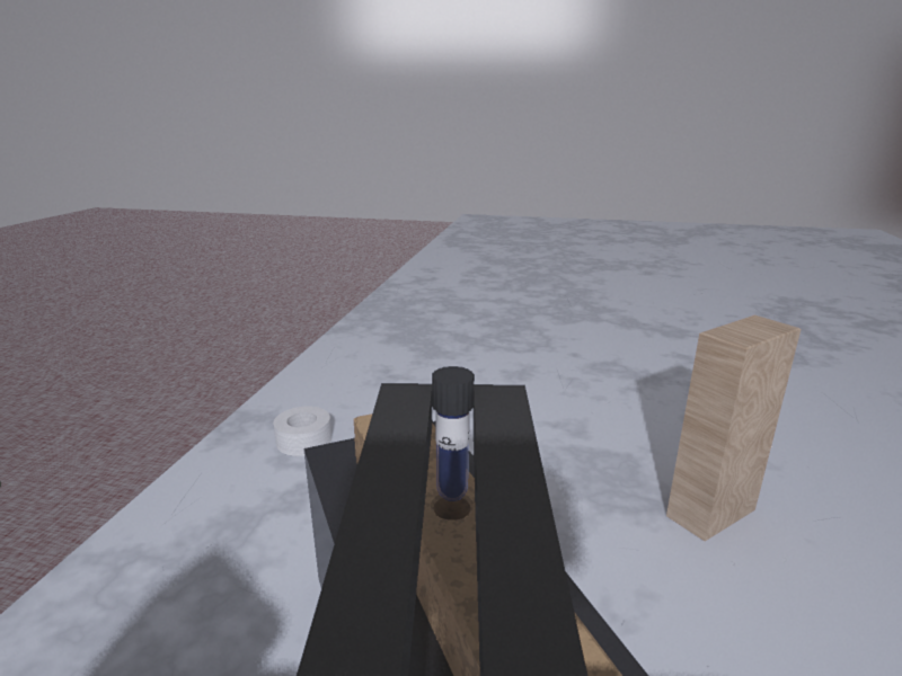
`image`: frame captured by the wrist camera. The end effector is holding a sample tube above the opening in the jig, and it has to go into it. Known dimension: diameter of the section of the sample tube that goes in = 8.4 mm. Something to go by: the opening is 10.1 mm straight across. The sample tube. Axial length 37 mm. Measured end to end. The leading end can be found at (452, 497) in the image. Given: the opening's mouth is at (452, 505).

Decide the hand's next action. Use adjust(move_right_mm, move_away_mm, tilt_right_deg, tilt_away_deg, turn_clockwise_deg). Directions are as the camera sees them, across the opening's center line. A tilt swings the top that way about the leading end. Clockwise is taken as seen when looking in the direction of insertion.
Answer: adjust(0.0, -0.2, 0, 0, 0)
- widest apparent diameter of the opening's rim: 37 px
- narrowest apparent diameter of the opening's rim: 24 px
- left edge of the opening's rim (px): (433, 505)
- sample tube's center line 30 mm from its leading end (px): (452, 399)
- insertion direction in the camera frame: [0.01, 0.92, 0.38]
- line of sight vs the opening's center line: 51°
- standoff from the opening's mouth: 2.4 mm
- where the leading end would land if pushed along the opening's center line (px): (452, 504)
